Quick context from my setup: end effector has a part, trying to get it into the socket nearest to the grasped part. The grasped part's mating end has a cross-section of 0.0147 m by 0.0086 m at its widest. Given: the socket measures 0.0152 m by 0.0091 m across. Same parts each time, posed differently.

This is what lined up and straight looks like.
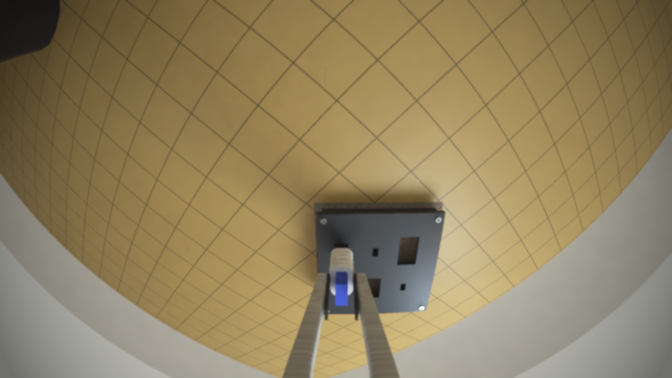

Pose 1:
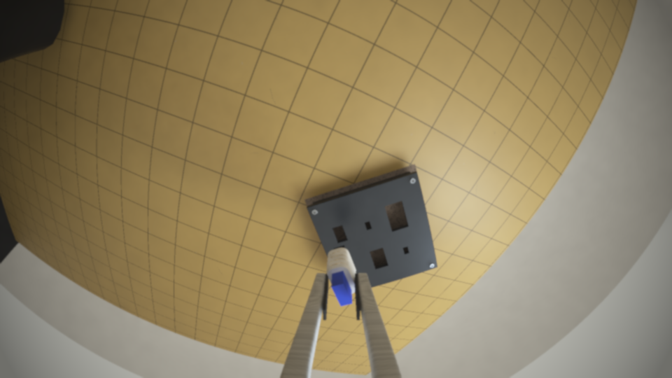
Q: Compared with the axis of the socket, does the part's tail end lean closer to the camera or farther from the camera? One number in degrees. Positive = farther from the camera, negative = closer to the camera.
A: 0

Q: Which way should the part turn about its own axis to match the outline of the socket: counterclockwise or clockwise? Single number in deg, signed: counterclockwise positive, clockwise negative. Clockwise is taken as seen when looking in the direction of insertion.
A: -1

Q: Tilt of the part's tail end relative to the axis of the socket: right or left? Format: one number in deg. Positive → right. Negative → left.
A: 0
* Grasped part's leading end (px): (342, 252)
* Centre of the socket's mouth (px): (339, 234)
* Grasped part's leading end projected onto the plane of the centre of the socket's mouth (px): (342, 233)
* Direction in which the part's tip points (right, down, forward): [0.02, -0.32, 0.95]

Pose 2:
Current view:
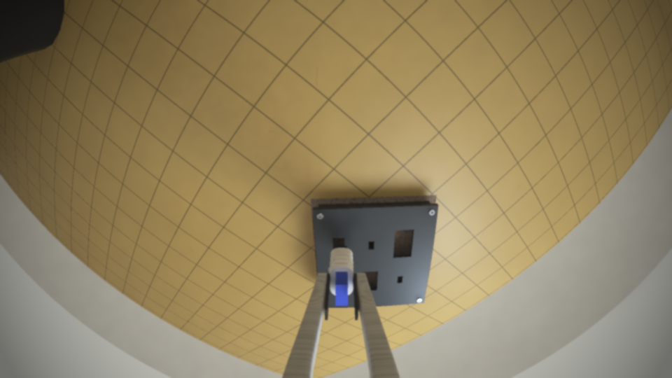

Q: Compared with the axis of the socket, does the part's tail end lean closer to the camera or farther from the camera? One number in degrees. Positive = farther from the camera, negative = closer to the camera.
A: 0

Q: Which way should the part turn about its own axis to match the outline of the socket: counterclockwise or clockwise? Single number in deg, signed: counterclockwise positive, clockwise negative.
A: 2

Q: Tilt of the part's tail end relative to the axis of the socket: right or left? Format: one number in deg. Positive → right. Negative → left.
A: 0
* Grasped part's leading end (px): (341, 252)
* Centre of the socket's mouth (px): (338, 246)
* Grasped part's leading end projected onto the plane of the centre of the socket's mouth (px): (341, 247)
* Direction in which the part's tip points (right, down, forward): [0.01, -0.32, 0.95]
